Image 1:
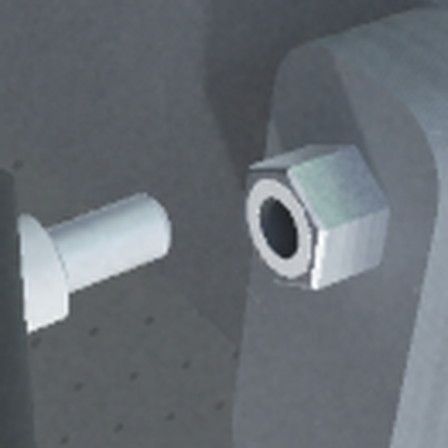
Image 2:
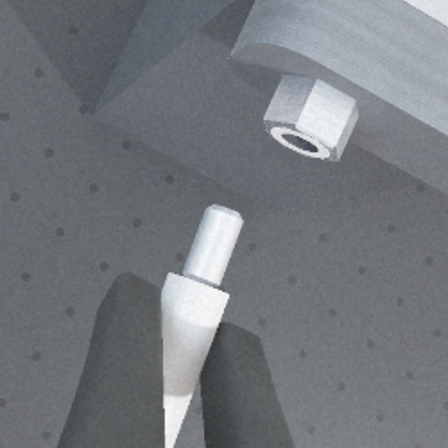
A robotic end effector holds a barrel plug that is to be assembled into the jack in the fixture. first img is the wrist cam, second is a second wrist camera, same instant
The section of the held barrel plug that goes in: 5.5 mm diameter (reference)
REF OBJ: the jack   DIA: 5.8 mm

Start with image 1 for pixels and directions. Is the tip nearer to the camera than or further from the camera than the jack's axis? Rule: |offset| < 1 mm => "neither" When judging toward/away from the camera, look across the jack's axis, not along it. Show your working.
Image 1: tip at (159, 221), jack at (279, 228)
Image 2: tip at (226, 209), jack at (299, 142)
Let g be the gap along the axis, d the offset away from image 1's camera, and s the offset downward in image 1
s ≈ -4.0 mm
In image 1 it looks 9.0 mm out along the axis: 0.84 g + 0.54 d + 0.01 s = 9.0
In image 2 it looks -5.4 mm across the axis (right is positive): 0.45 d + 0.89 s = -5.4
Solving: g = 13.4 mm, d = -4.1 mm
Answer: nearer
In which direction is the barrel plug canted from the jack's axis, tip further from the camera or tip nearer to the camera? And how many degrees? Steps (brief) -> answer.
Tip at (159, 221)
10 mm back along its center line: (53, 262)
If it were straight, that would be at (57, 257)
The difference has a component of 5.9 px further from the camera
At about 5.31 px/mm, that's 5.9 / 5.31 = 1.1 mm
Its rear end leans asin(1.1 / 10) = 6° that way, so its tip points nearer to the camera
Answer: nearer, 6 degrees
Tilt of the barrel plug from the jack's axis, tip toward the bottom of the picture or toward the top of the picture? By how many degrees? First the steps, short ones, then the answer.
Tip at (159, 221)
10 mm back along its center line: (53, 262)
If it were straight, that would be at (57, 257)
The difference has a component of 3.1 px toward the bottom of the picture
At about 12.35 px/mm, that's 3.1 / 12.35 = 0.3 mm
Its rear end leans asin(0.3 / 10) = 2° that way, so its tip points toward the top of the picture
Answer: up, 2 degrees
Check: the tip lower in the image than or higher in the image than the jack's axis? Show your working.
Tip at (159, 221), jack at (279, 228)
Gap along the axis ≈ 13.3 mm
Pushed straight in, it lands at (286, 176)
Its miss has a component of 46.1 px toward the top of the picture
Scale that way ≈ 11.51 px/mm
Offset = 46.1 / 11.51 = 4.0 mm
Answer: higher
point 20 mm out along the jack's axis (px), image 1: (88, 298)
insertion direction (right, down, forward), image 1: [0.87, -0.29, 0.39]
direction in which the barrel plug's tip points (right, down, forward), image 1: [0.90, -0.33, 0.29]
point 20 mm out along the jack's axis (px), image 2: (241, 270)
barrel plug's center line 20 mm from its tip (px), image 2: (176, 344)
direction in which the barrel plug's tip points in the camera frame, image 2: [0.35, -0.94, 0.03]
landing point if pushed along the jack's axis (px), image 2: (266, 124)
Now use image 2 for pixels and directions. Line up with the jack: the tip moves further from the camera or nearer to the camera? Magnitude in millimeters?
further, 1.6 mm
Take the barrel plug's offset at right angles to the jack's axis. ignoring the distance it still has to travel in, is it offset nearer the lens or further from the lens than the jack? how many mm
nearer the lens, 1.6 mm
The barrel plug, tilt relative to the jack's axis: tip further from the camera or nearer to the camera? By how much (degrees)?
nearer, 5 degrees
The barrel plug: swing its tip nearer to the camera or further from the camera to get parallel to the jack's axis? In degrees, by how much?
further, 5 degrees
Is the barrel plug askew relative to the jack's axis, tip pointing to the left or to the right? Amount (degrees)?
left, 4 degrees
